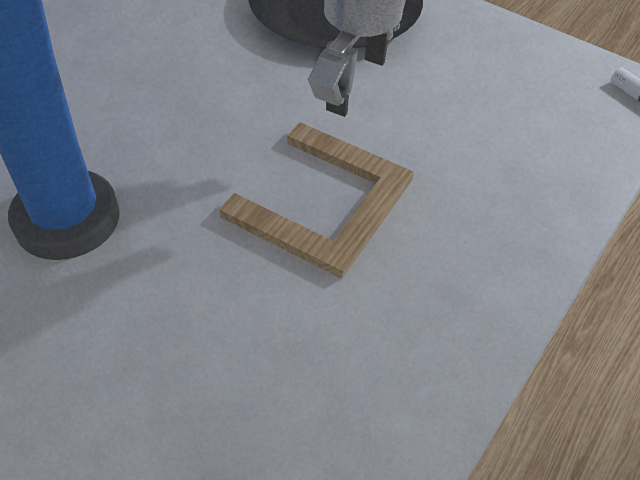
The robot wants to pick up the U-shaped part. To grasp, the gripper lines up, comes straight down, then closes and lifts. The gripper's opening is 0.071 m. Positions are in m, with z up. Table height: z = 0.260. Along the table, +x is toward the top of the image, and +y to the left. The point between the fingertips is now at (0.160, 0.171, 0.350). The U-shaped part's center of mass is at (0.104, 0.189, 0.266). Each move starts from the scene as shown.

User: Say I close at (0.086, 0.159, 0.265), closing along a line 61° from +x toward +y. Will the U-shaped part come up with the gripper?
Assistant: Yes

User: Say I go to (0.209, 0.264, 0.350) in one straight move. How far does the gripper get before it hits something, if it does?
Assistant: All the way

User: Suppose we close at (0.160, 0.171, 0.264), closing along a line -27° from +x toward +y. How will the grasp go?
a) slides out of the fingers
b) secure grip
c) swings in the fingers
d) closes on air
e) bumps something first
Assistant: b

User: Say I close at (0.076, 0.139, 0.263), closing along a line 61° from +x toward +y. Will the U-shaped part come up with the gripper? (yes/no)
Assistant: yes

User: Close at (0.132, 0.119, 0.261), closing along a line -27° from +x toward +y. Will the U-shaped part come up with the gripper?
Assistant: No.

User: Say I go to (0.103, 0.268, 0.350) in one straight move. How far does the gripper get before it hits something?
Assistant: All the way

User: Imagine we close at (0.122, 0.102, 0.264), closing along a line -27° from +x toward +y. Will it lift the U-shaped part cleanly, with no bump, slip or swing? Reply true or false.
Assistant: false

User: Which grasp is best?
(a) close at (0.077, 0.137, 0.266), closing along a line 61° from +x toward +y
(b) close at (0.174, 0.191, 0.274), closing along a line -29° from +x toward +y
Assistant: (a)

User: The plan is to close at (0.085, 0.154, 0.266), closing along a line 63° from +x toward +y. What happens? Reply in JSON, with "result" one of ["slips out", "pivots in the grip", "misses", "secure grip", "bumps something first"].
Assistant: {"result": "secure grip"}

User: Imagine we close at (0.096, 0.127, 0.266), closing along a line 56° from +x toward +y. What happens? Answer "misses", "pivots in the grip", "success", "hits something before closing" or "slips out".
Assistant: success
